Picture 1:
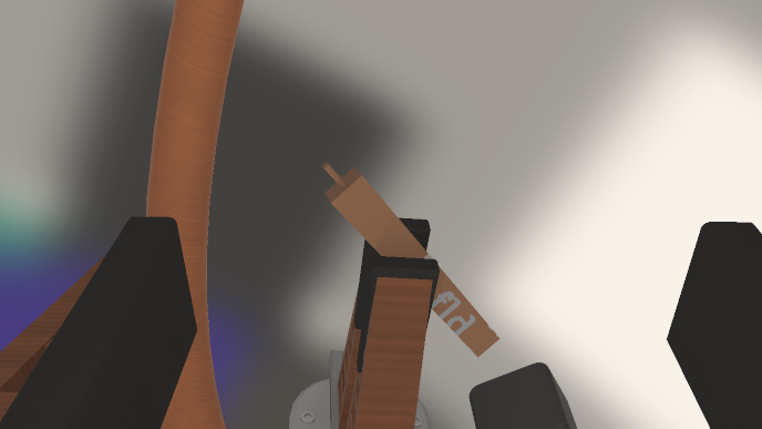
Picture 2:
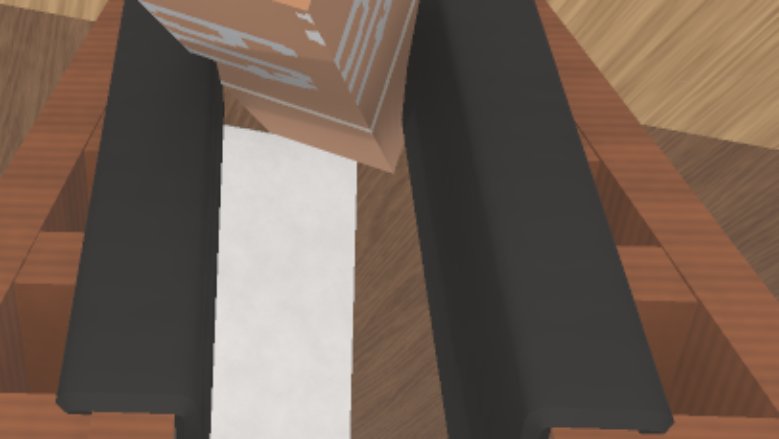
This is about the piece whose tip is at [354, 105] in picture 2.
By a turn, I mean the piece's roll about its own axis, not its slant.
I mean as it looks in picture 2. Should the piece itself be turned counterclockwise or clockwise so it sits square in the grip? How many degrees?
counterclockwise, 18.1°

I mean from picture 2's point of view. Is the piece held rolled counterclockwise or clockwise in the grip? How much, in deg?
clockwise, 18.1°

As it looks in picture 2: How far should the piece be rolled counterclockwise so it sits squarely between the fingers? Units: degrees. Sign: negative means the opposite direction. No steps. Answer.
+18.1
